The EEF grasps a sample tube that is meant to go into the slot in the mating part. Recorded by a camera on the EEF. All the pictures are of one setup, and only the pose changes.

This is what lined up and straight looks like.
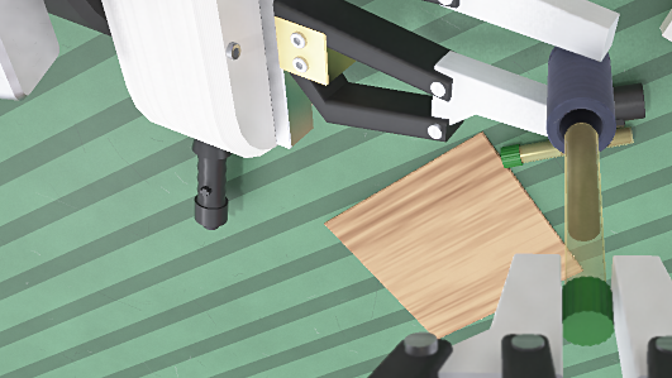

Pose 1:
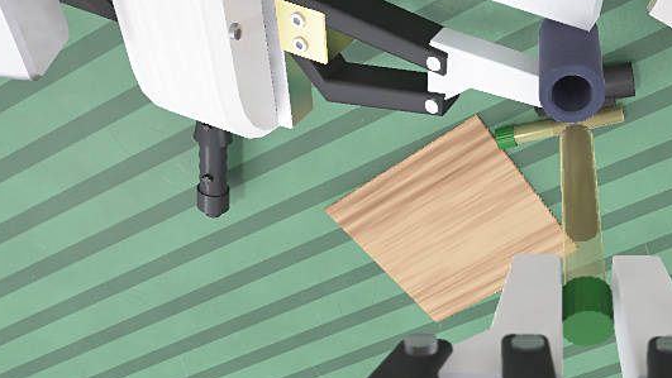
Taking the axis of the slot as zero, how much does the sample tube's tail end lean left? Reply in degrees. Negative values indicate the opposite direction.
0
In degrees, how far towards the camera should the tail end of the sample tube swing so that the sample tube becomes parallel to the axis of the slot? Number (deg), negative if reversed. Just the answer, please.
0
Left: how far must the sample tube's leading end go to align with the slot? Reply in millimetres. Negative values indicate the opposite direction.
+0.6
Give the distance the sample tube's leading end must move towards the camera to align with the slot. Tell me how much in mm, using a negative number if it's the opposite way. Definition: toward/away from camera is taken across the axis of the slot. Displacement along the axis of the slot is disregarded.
+1.5
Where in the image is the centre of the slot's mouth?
(571, 95)

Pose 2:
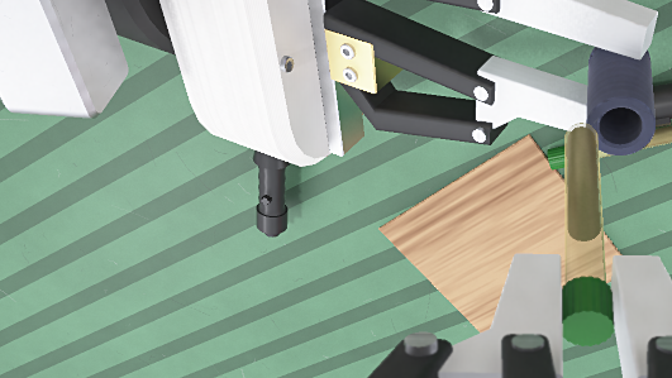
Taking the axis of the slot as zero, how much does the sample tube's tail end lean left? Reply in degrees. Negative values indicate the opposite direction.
-2
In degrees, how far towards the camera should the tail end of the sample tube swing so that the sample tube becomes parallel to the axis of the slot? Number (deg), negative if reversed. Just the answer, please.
0
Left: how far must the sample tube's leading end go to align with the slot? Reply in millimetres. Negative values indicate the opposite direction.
-10.0
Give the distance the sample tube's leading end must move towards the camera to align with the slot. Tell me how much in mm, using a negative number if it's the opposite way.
-0.8
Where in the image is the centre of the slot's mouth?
(620, 127)

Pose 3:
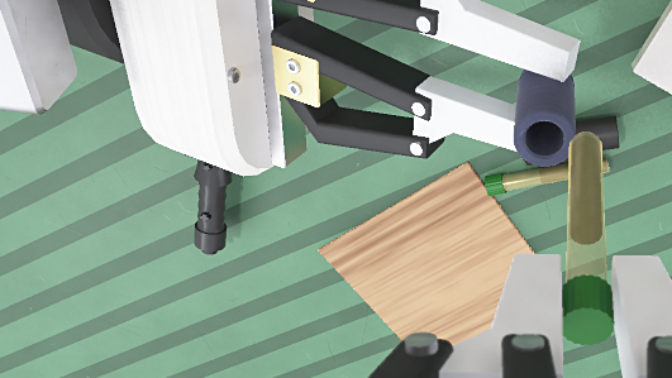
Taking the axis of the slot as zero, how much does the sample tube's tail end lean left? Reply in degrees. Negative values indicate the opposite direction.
+1
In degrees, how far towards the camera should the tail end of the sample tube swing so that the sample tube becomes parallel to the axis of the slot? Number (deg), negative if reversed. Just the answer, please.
+1
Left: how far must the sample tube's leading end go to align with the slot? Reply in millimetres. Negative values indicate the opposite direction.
+11.0
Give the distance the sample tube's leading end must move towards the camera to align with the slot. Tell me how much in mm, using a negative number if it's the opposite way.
-9.3
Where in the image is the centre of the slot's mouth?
(544, 140)

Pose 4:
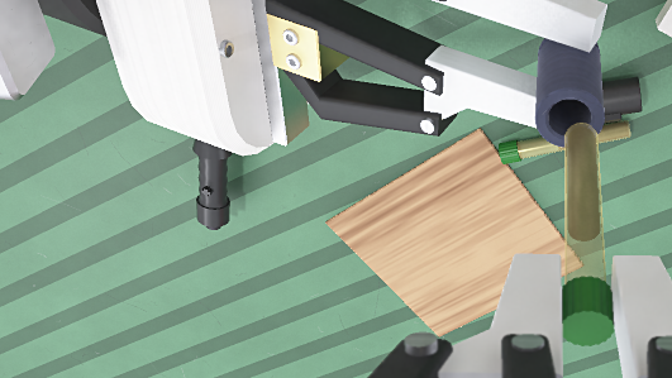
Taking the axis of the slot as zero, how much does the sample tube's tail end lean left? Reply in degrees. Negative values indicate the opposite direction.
0
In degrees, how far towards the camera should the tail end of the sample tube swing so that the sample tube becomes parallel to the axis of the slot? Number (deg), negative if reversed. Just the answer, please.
0
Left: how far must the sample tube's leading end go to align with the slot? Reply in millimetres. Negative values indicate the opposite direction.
+2.9
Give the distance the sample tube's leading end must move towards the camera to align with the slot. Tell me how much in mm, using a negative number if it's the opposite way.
+1.4
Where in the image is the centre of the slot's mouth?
(569, 119)

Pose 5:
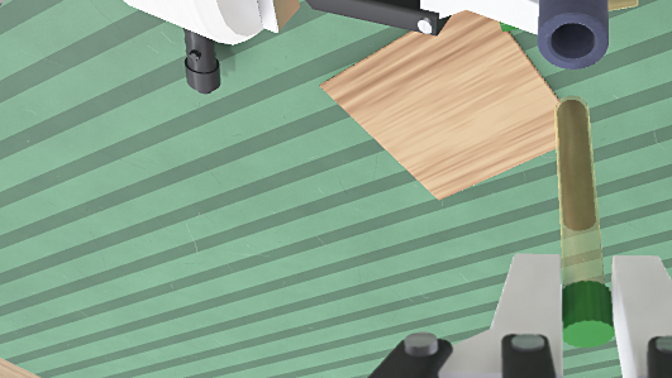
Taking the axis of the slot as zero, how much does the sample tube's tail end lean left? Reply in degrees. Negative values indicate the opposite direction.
-4
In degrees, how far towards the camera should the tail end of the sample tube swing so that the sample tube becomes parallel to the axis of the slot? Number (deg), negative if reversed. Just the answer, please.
-5
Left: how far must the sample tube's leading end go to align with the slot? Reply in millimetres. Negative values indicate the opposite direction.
-0.1
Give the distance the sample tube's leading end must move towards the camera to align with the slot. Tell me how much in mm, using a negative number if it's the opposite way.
+4.8
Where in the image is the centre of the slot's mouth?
(572, 43)

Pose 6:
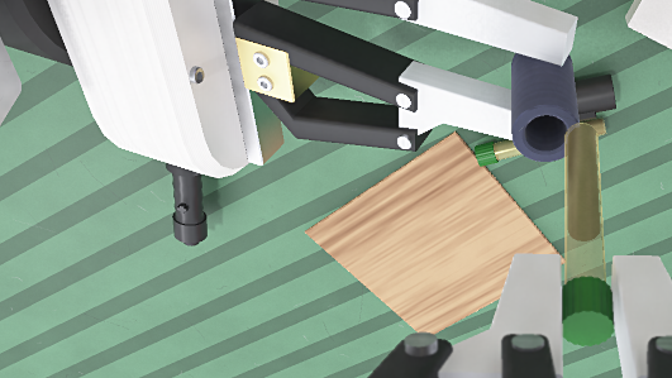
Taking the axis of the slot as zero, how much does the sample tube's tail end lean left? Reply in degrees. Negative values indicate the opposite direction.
+3
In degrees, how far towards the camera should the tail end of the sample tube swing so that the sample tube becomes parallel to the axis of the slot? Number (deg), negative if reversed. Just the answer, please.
-2
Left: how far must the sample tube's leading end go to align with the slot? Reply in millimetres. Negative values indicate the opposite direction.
+8.9
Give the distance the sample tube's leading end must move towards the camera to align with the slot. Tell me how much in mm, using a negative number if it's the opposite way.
-1.6
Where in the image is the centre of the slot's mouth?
(546, 135)

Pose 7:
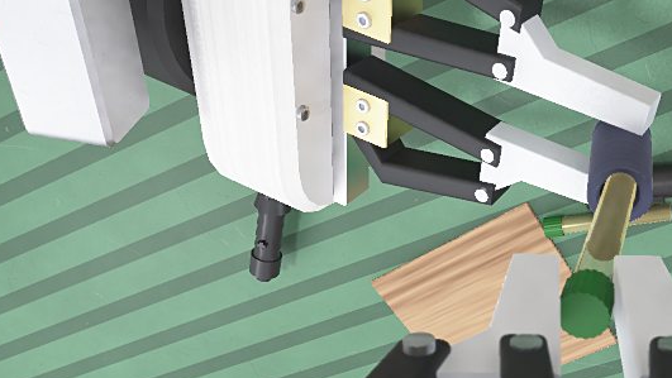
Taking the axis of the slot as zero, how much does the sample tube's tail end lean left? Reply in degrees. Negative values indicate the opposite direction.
+6
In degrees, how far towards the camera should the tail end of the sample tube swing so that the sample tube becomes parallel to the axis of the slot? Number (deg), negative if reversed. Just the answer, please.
-9
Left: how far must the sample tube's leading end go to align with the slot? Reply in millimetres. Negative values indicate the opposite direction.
+0.3
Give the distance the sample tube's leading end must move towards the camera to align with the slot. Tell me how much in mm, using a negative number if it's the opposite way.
-3.9
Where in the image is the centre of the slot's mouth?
(619, 196)
